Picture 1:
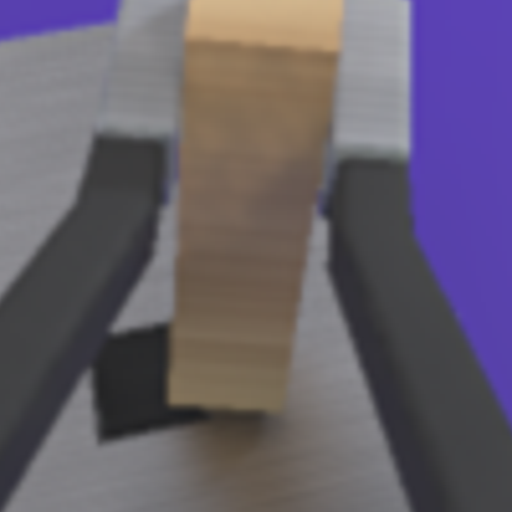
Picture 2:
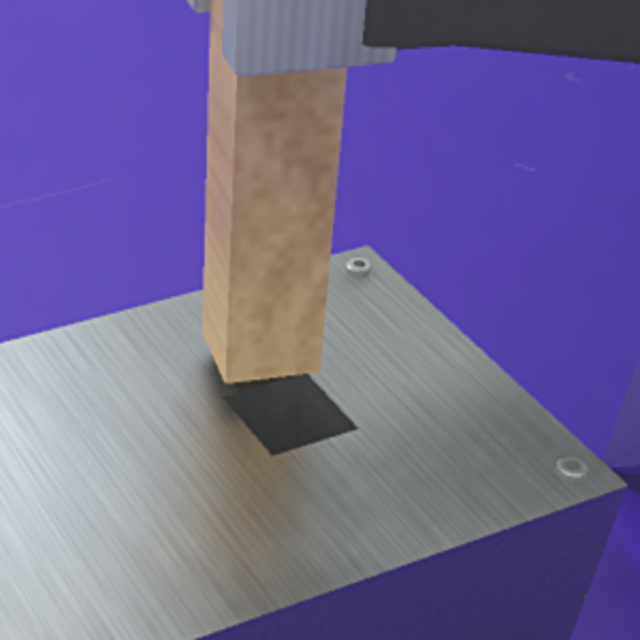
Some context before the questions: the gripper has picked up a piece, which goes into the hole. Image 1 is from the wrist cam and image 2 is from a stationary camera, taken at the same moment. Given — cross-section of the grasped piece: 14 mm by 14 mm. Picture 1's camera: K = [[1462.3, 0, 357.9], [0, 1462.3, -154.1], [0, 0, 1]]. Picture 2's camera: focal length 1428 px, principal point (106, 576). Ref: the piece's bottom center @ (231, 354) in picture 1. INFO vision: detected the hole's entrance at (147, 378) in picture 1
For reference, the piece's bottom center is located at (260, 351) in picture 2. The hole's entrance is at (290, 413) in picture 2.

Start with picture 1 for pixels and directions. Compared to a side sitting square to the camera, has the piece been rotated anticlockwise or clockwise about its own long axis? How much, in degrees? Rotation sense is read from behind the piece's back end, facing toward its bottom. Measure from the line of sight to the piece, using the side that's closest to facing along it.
0°

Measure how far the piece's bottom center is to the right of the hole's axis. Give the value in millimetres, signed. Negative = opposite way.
10.7

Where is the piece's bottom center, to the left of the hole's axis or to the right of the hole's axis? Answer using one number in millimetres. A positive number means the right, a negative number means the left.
10.7

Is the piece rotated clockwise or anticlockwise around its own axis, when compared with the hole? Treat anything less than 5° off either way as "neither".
clockwise

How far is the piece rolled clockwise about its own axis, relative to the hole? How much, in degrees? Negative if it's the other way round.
15

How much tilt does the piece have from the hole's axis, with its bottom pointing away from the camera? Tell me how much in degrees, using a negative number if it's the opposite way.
0

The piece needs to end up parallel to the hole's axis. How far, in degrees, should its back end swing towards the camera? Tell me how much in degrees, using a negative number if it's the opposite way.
0
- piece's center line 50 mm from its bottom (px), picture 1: (255, 112)
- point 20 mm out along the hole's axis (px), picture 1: (134, 298)
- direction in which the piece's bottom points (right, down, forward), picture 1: [-0.11, 0.73, 0.67]
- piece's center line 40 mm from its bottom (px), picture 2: (275, 84)
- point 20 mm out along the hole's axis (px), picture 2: (306, 296)
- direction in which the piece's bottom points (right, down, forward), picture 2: [0.02, 0.75, 0.66]
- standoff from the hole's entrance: 3.3 mm
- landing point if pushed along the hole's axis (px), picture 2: (258, 369)
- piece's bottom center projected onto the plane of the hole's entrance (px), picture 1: (232, 366)
